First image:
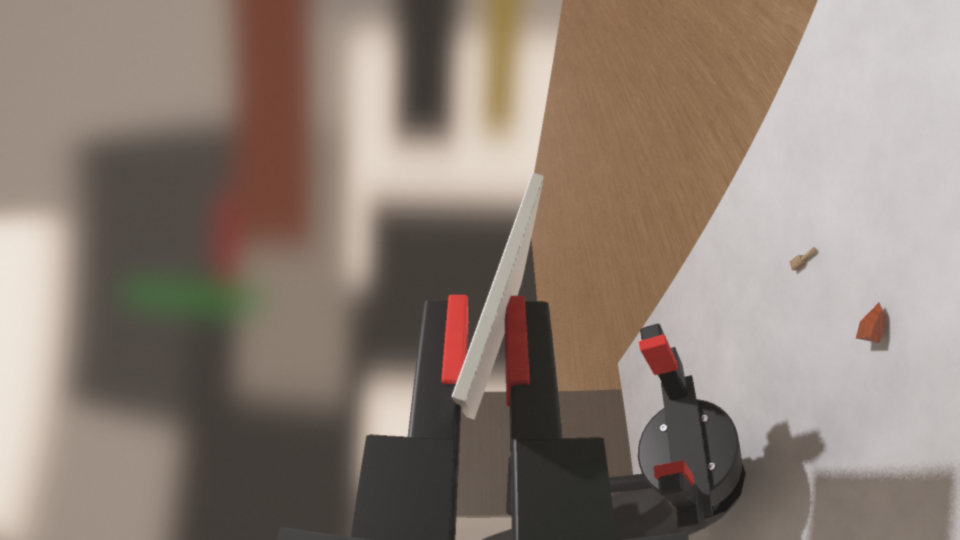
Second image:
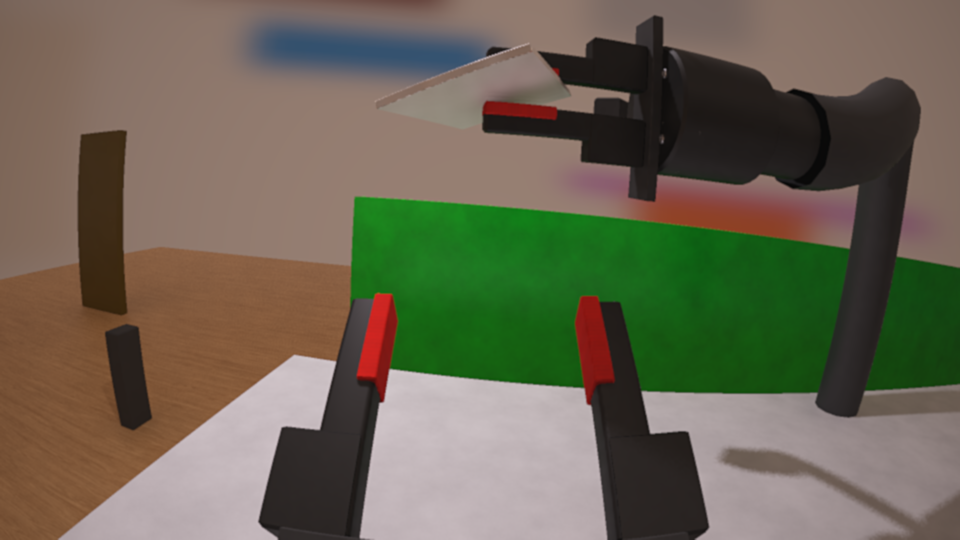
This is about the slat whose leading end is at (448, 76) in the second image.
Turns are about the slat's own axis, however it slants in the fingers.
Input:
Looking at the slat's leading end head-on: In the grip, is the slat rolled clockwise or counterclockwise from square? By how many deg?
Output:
Counterclockwise, 18°

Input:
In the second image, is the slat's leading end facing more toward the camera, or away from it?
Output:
Toward
